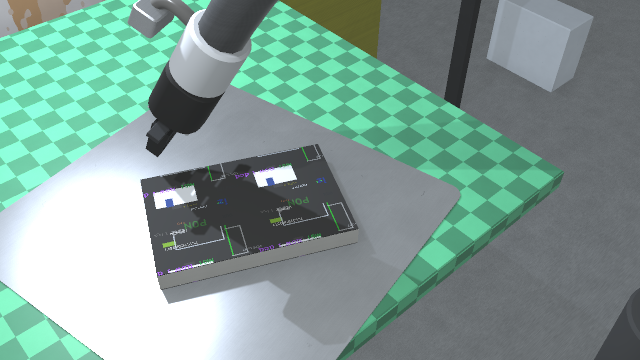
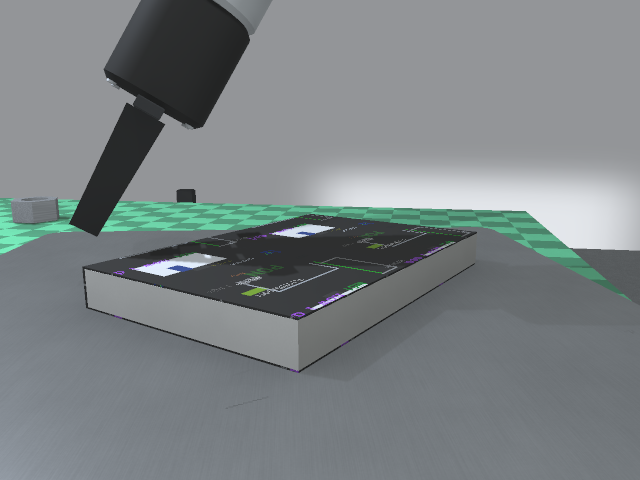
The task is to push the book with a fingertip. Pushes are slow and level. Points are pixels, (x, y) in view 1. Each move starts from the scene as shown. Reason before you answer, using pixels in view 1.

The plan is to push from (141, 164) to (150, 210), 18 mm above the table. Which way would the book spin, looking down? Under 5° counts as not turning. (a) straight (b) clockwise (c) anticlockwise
Center of mass: (246, 210)
Looking along the push, its line passes 95 mm right of the center of mass.
Pushing on the right turns it counterclockwise.
Answer: c

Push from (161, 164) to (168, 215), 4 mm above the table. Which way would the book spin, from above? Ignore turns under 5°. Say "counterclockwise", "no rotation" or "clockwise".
Center of mass: (246, 210)
Looking along the push, its line passes 80 mm right of the center of mass.
Pushing on the right turns it counterclockwise.
Answer: counterclockwise
